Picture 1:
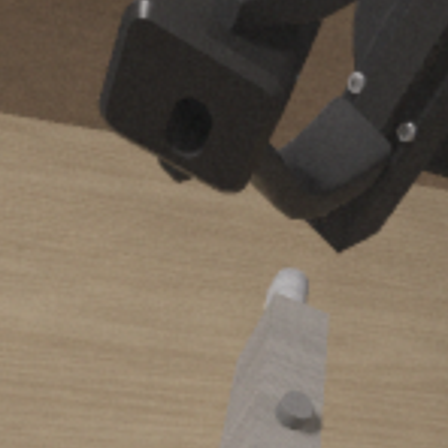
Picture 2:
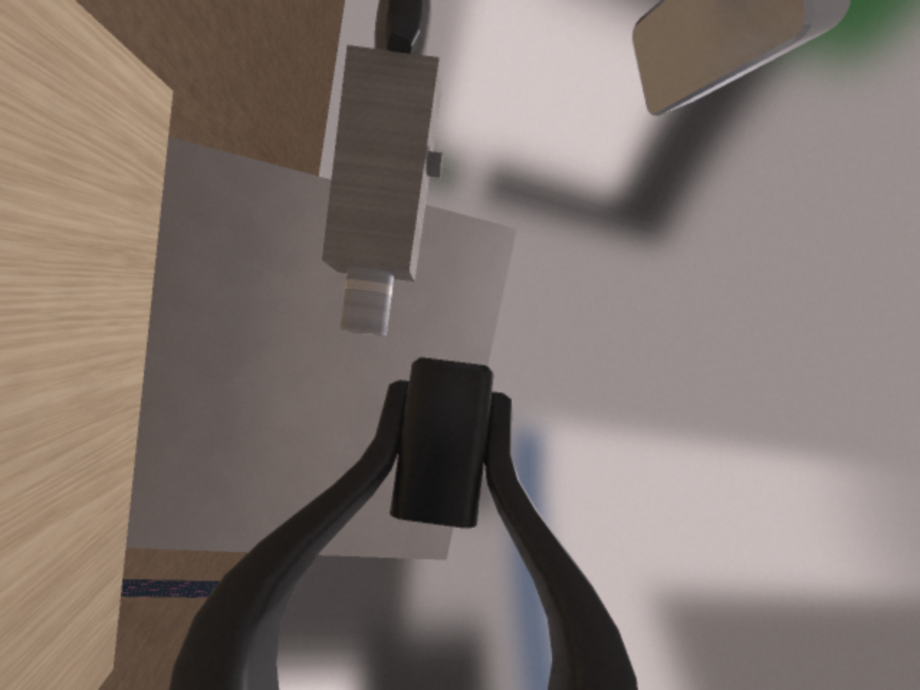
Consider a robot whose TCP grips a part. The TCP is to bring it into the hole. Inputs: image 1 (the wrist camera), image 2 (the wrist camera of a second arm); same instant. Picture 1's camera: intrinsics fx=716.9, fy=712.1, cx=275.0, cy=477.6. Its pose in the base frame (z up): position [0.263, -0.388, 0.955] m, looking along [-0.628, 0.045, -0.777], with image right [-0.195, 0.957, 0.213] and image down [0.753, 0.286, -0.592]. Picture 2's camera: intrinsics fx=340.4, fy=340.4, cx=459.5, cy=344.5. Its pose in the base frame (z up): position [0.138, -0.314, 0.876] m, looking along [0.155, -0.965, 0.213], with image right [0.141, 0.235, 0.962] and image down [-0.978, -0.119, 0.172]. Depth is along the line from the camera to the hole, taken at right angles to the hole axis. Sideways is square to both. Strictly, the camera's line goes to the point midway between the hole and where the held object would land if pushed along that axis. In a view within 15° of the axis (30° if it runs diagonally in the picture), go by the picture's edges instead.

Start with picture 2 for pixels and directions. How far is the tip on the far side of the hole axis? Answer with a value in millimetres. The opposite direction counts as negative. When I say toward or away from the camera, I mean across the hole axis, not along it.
-24.8
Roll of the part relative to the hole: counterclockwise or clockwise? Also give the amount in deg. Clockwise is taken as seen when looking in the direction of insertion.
2.0 degrees counterclockwise
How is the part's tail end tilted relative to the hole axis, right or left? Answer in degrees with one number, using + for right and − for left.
-1.4
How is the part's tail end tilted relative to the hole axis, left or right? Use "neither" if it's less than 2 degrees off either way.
neither
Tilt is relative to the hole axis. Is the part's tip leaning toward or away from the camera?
It's leaning away from the camera.
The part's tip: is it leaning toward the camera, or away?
away
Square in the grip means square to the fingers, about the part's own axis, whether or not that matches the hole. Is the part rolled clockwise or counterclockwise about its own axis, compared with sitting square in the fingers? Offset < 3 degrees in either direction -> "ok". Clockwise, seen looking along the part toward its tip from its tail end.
clockwise
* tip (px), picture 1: (288, 288)
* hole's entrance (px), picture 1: (188, 128)
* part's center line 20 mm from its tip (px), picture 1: (277, 362)
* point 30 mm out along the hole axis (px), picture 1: (129, 227)
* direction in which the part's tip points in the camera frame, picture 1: [0.10, -0.81, 0.58]
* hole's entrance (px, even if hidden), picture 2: (445, 363)
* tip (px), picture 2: (363, 333)
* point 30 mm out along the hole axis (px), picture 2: (458, 268)
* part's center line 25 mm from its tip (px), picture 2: (377, 222)
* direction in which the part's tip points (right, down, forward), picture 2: [-0.12, 0.99, -0.04]
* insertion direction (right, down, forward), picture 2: [-0.13, 0.98, -0.15]
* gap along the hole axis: 1.8 mm
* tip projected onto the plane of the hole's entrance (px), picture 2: (361, 341)
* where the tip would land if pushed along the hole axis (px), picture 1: (289, 282)
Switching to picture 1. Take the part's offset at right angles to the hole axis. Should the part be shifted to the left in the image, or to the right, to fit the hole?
It should be shifted to the left.
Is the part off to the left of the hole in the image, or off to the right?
It's off to the right.
